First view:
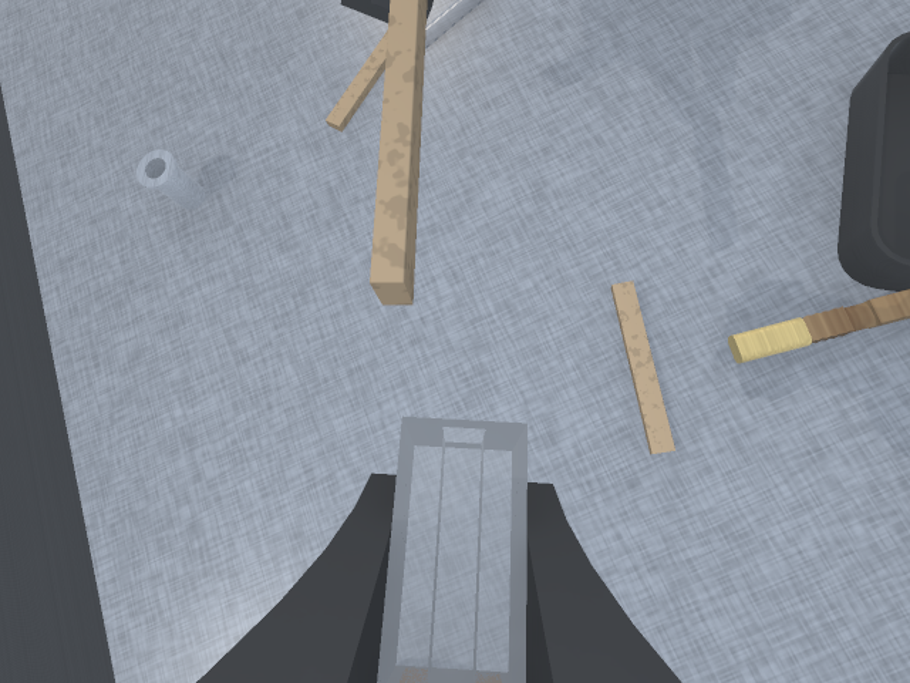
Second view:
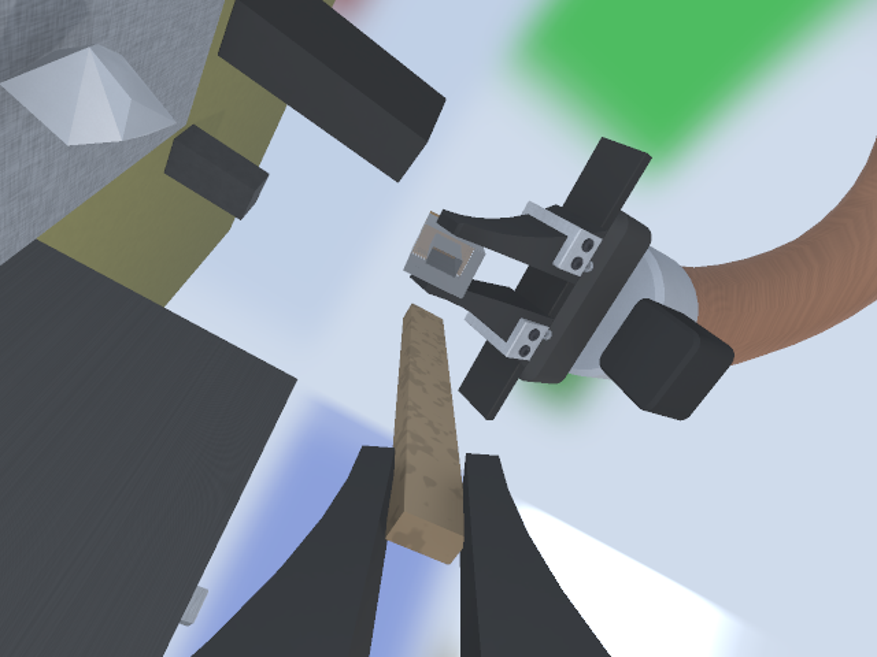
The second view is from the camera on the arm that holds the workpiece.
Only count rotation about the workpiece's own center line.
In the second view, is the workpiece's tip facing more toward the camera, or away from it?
away
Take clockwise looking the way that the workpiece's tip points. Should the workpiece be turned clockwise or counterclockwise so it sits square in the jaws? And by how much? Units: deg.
counterclockwise, 26.4 degrees
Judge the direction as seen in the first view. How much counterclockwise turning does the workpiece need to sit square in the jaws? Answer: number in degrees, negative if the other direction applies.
-26.4
